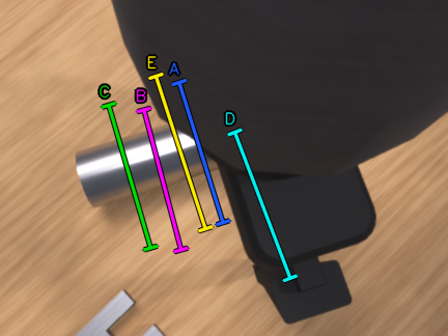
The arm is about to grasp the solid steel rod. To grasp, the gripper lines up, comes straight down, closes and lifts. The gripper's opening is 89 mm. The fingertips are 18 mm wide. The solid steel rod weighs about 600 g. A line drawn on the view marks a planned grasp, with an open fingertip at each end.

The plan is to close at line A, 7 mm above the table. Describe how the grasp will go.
It's held firmly, and lifts cleanly.
